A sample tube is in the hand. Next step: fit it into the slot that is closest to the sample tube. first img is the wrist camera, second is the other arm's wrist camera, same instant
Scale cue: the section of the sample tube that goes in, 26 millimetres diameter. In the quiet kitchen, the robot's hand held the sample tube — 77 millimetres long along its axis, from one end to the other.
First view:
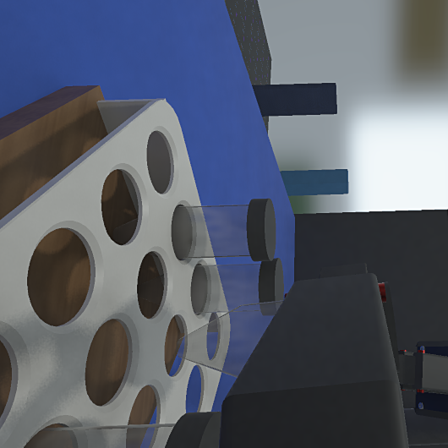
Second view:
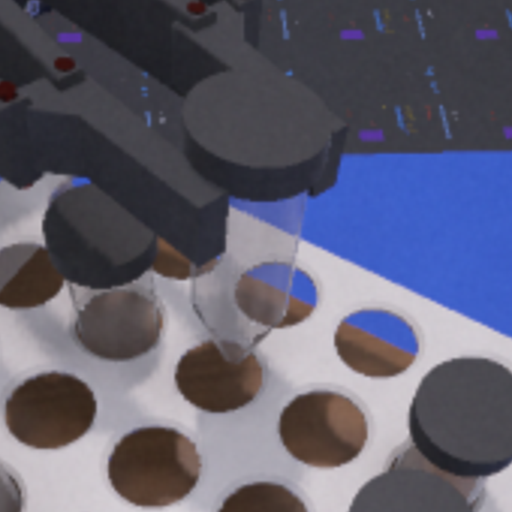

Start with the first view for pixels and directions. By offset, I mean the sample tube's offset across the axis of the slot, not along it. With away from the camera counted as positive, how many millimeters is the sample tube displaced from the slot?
7 mm
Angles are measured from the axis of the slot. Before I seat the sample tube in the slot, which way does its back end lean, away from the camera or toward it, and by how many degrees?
Toward the camera, by 4 degrees.
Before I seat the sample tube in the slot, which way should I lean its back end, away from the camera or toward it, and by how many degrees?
Away from the camera, by 4 degrees.
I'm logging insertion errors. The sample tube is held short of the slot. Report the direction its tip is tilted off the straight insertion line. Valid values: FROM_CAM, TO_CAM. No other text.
FROM_CAM
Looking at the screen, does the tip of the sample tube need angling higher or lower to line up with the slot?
Higher
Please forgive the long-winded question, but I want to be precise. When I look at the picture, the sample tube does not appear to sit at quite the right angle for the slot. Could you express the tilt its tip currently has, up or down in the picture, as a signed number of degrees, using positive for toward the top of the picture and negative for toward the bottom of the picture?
-4°
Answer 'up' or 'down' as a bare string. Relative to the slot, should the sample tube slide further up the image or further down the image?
down
